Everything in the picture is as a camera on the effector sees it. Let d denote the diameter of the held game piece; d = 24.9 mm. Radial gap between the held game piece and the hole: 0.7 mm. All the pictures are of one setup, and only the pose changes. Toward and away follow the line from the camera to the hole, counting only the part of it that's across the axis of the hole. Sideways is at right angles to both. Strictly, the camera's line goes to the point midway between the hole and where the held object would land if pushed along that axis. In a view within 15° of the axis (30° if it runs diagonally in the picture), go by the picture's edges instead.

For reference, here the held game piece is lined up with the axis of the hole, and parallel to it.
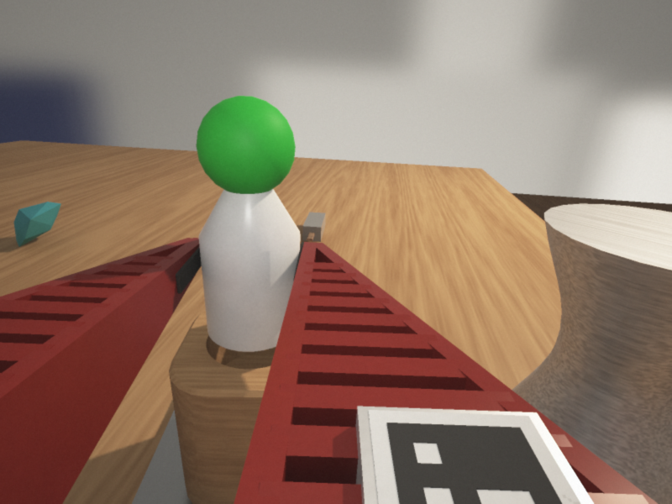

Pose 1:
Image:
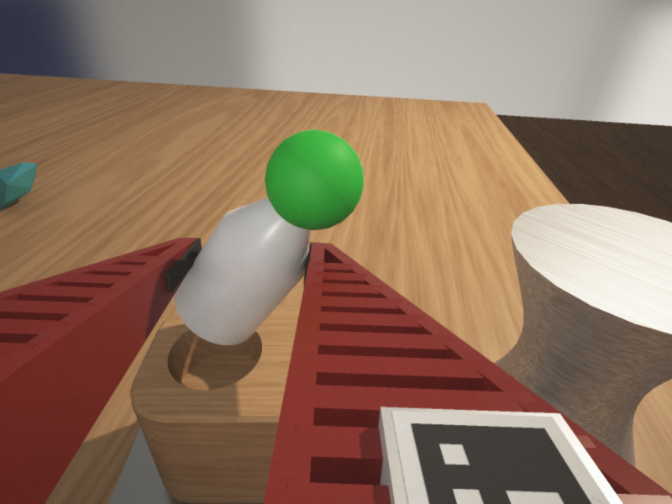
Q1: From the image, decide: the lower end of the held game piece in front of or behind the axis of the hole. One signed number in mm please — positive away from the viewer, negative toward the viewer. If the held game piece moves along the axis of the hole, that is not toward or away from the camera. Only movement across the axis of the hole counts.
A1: 4.8
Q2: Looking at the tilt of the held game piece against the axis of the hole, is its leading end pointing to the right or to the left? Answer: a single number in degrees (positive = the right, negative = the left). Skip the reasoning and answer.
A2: -31
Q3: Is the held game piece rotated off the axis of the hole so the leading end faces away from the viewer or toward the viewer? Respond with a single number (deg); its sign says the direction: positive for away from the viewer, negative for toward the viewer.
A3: 15
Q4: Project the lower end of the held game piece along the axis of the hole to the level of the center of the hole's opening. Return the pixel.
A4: [222, 337]

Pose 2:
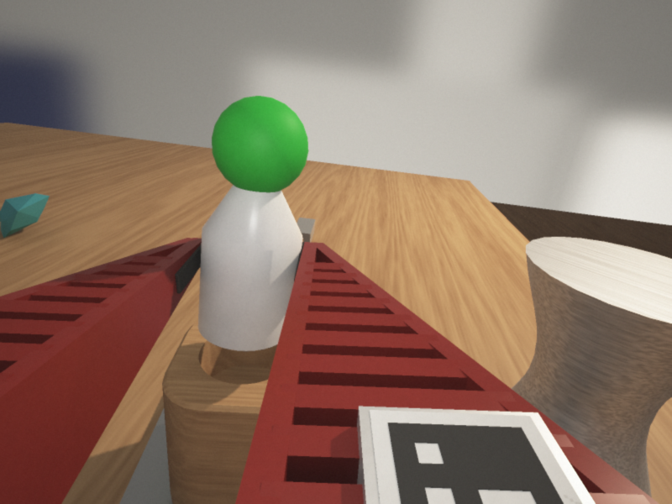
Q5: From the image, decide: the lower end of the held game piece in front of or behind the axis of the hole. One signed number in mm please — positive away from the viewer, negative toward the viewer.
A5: -2.9
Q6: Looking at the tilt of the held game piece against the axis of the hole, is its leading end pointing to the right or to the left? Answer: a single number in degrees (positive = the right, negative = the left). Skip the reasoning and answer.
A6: -3
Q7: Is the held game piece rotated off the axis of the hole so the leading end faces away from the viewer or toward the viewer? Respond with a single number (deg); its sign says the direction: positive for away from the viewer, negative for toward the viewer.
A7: -3
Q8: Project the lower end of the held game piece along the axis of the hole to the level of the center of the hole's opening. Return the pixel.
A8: [244, 358]

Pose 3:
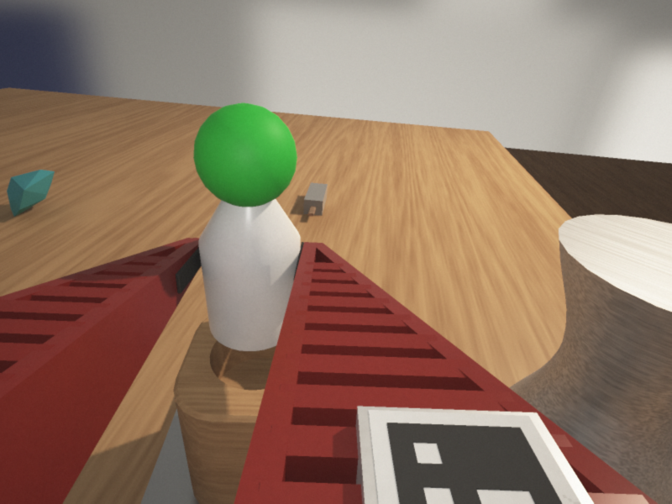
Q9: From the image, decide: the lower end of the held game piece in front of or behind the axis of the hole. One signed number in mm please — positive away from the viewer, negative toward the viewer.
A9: 6.5
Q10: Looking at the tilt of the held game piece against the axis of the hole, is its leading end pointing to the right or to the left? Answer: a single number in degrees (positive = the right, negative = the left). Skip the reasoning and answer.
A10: 0
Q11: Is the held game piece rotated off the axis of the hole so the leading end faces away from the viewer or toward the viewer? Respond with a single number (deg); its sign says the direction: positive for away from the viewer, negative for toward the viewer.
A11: 3
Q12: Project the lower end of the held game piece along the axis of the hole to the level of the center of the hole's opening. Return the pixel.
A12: [255, 336]

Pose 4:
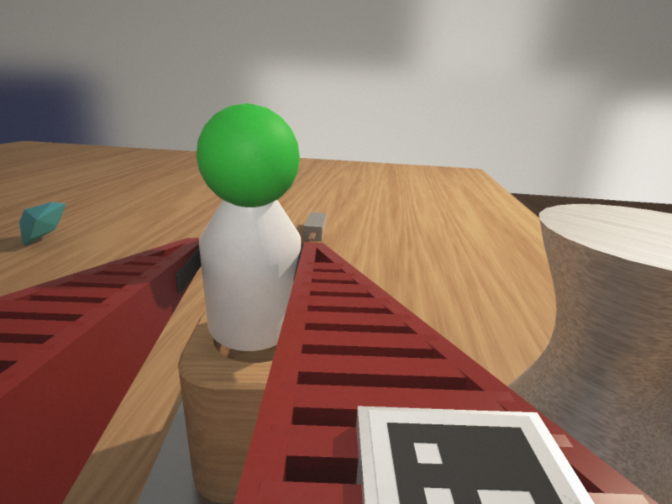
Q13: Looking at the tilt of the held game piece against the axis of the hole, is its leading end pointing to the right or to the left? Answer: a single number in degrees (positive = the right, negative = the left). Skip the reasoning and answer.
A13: -1
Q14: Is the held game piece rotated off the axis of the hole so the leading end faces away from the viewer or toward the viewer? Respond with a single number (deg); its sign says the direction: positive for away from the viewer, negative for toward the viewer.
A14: 10
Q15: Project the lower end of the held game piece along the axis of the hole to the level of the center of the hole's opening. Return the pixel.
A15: [253, 333]

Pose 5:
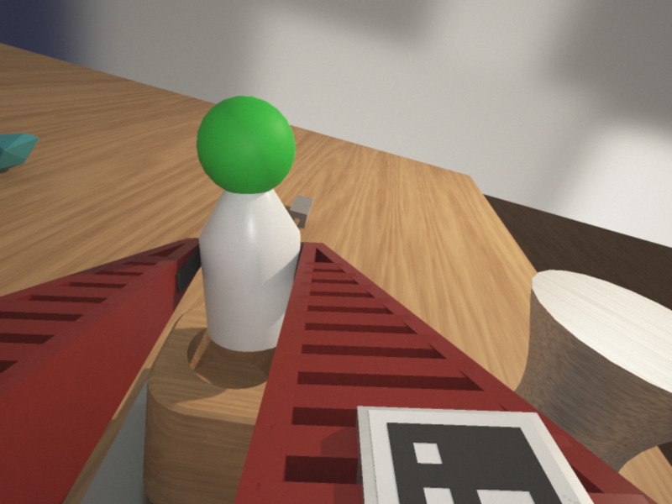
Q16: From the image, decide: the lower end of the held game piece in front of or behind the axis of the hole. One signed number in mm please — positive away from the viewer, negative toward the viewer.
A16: 1.2
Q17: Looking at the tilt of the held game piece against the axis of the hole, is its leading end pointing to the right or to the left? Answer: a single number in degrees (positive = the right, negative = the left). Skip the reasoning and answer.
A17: 11
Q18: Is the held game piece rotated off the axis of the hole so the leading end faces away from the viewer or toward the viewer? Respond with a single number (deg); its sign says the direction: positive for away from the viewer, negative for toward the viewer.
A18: -6
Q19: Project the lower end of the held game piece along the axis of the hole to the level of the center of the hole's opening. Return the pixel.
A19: [249, 351]

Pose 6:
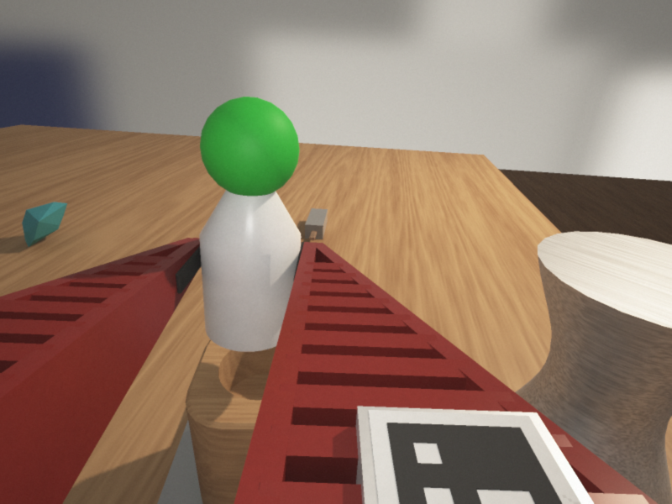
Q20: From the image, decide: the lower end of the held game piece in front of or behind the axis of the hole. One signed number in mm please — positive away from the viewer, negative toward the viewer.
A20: -1.6
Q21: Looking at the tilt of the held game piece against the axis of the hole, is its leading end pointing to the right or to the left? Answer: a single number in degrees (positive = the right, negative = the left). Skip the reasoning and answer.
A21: -3
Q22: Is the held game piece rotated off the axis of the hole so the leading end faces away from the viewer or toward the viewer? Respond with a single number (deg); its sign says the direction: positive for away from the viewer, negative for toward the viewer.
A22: -2
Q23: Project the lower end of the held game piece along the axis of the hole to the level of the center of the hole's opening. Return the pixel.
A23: [254, 370]

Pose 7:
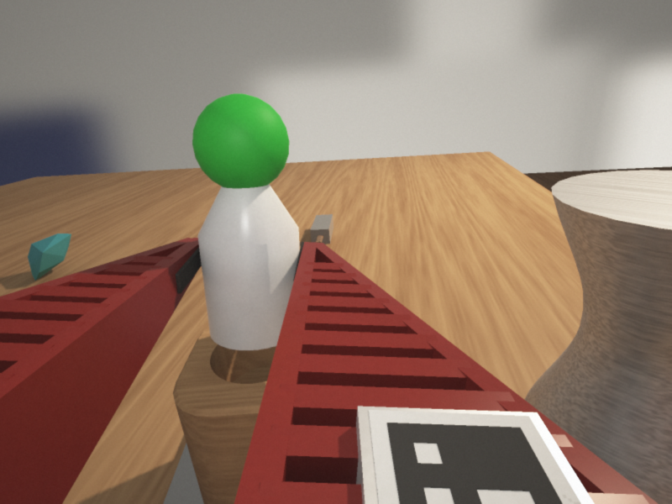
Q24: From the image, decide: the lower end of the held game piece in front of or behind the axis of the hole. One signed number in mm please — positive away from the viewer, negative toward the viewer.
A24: 2.6
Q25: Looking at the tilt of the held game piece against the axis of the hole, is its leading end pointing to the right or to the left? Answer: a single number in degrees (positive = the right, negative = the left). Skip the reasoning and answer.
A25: -4
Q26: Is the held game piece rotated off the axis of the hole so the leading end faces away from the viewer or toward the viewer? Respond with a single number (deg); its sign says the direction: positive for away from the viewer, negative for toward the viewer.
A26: -4
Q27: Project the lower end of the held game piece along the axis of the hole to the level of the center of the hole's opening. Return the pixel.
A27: [260, 344]
